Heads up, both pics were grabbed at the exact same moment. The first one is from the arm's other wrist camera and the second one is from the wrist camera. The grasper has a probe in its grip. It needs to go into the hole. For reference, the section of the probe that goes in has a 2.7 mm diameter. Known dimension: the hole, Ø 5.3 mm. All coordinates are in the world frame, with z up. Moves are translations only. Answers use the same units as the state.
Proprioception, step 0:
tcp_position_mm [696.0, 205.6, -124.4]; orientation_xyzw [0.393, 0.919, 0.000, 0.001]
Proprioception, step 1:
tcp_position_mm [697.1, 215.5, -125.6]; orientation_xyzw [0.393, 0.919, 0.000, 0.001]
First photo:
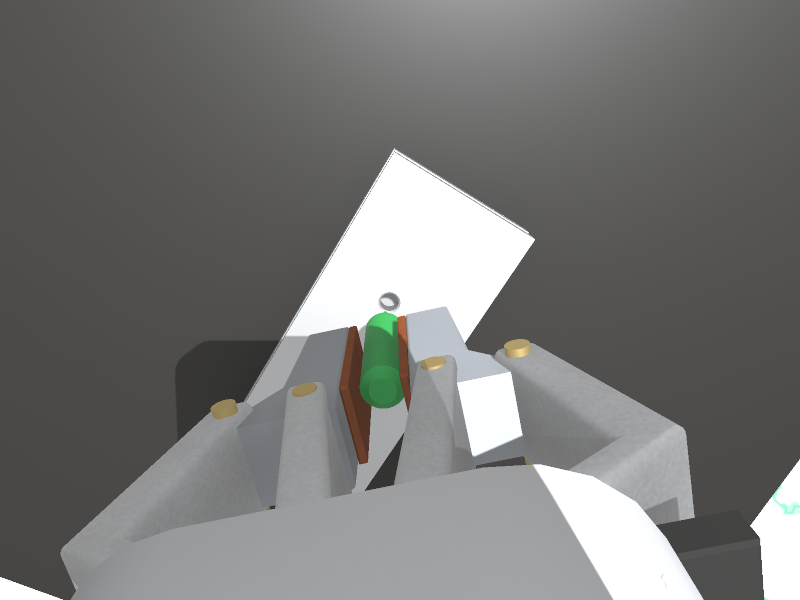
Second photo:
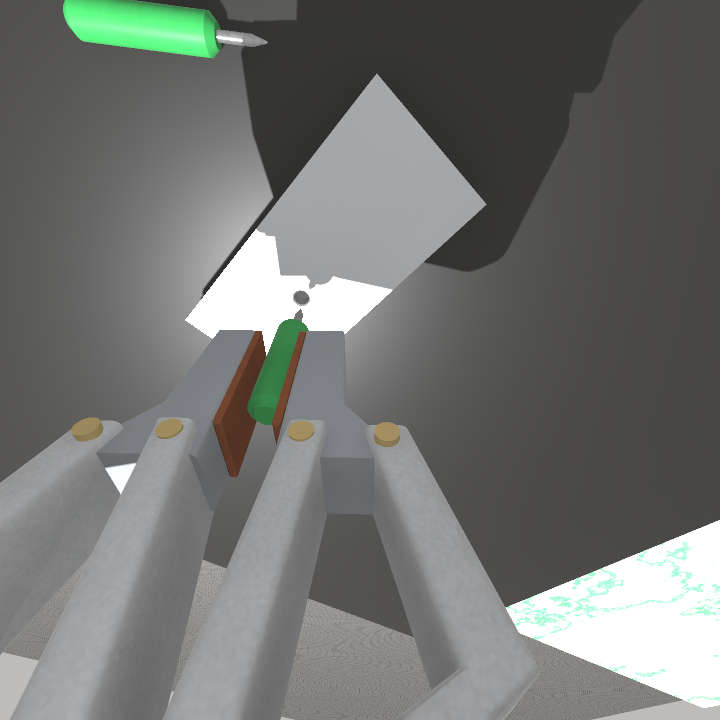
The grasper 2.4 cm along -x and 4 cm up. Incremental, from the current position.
[-24.0, 0.0, 40.0]

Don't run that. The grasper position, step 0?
[696.0, 205.6, -124.4]
